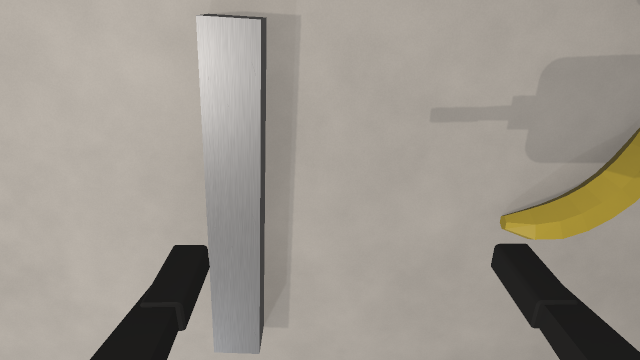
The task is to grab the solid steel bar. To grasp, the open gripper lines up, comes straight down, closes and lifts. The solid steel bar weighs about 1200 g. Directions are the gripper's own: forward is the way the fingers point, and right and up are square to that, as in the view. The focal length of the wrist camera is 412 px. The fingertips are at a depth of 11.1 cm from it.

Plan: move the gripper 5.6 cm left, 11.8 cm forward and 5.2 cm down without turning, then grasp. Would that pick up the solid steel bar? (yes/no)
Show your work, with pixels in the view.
Open fingertips: (167, 216) and (299, 216)
Their height above the table: 2.1 cm
Way in: clear.
The fingers overlap it by 0.5 cm from their tips.
Width at the pads: 3.0 cm
Once gripped, the pads press on it head-on.
Weight: about 1200 g
Center of mass: (237, 205), 0.3 cm horizontally from the middle of where it's gripped
The pads can hold that.
Answer: yes
